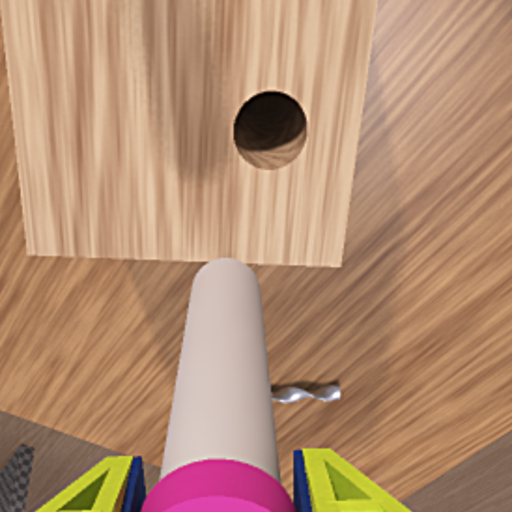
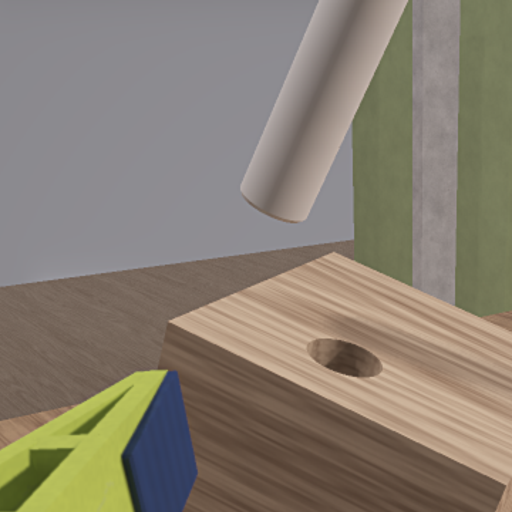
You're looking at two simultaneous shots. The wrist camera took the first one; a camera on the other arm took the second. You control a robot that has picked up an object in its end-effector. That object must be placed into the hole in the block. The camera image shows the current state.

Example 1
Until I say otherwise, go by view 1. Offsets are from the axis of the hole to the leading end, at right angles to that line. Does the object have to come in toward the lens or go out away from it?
in

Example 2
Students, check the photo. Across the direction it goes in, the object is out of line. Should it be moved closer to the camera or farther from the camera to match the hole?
Closer

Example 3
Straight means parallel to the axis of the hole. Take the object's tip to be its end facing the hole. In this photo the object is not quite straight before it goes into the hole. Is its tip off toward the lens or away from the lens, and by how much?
Away from the lens, 9°

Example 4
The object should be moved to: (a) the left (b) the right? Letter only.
b
